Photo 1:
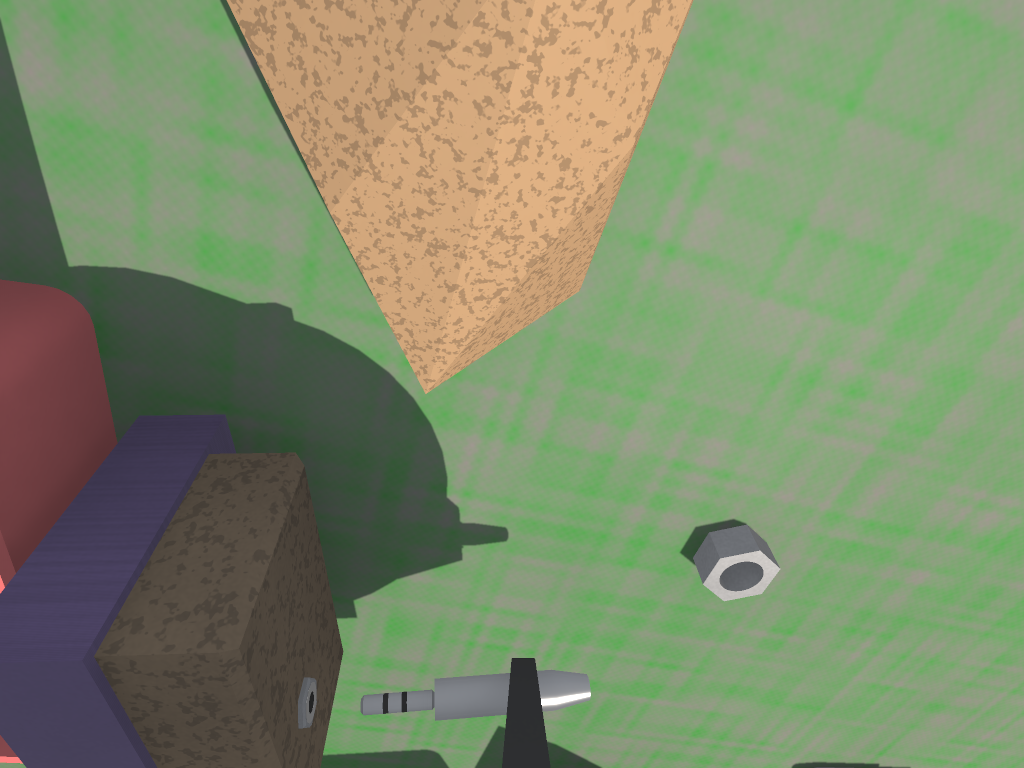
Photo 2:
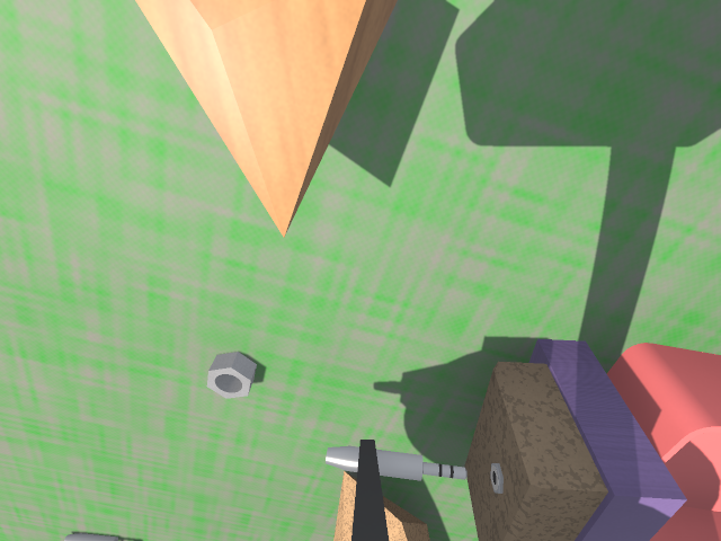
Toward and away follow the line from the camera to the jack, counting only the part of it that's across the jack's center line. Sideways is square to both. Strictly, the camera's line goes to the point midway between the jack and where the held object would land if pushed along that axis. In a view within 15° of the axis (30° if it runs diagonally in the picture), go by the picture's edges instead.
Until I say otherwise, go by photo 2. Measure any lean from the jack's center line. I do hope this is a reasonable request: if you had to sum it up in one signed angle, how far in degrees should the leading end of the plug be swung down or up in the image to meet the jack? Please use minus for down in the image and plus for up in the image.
+3.7°
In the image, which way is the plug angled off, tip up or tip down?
Tip down
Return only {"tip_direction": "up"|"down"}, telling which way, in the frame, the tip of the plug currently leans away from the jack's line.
{"tip_direction": "down"}
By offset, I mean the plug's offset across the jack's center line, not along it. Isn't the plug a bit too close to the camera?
Yes
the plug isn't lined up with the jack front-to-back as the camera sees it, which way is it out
forward, toward the camera
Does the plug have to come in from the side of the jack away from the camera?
No
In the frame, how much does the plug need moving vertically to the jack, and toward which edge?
0.7 mm, toward the bottom edge
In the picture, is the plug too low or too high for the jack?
It's too high in the picture.
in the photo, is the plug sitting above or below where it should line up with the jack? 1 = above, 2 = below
1
